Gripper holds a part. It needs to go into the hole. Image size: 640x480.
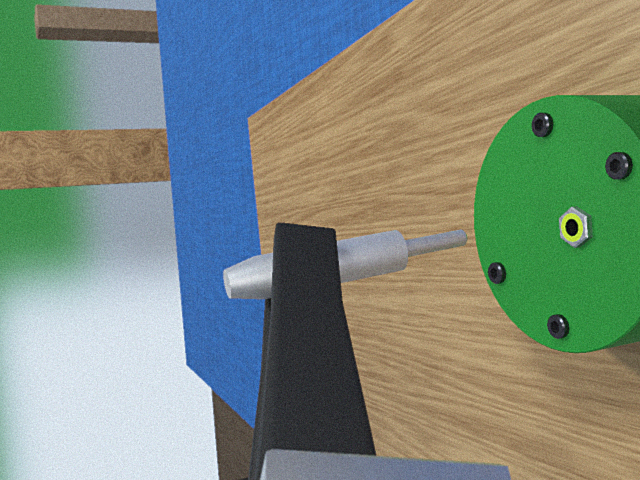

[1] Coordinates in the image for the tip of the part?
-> (464, 237)
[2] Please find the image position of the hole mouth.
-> (571, 227)
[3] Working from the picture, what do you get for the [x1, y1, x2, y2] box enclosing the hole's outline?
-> [565, 218, 578, 236]
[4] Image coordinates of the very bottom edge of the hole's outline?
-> (572, 236)
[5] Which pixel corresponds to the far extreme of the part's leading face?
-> (461, 237)
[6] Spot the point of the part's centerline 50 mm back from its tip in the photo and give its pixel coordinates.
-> (266, 276)
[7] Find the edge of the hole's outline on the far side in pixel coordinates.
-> (565, 228)
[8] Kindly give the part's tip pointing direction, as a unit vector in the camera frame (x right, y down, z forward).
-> [0.92, -0.17, 0.34]
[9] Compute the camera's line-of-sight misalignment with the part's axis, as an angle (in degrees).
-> 58°
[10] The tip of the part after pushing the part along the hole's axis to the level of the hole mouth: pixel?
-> (577, 225)
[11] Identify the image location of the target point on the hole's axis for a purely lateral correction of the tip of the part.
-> (459, 239)
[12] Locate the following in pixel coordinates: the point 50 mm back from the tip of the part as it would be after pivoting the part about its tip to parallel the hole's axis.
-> (269, 258)
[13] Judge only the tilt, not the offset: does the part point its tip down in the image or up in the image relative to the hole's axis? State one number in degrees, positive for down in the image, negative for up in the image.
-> -4
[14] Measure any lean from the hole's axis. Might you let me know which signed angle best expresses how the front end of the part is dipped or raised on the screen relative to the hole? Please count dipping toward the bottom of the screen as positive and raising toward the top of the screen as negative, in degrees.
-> -4°
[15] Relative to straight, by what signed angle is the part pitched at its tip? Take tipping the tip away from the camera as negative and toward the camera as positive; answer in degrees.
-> +4°
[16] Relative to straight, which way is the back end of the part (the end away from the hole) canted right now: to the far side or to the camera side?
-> Far side
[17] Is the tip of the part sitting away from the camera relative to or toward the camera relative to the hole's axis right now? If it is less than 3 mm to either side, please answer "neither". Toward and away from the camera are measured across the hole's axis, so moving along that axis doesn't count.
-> neither
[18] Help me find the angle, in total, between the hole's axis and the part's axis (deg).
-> 6°
